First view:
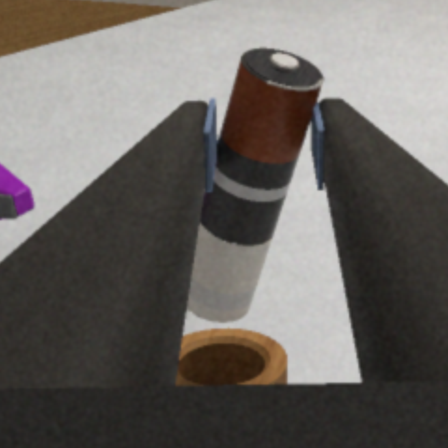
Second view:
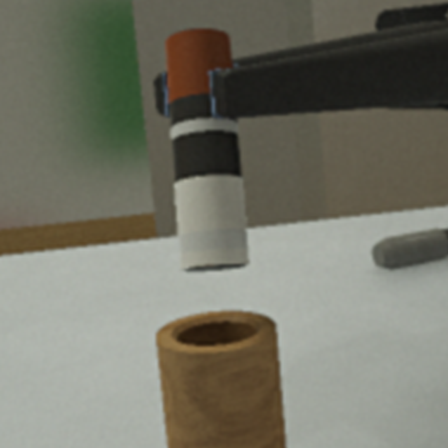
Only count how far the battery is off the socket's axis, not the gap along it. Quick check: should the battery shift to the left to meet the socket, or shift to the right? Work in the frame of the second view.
It should shift to the left.
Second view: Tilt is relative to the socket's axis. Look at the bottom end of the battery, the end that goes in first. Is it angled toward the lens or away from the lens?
toward
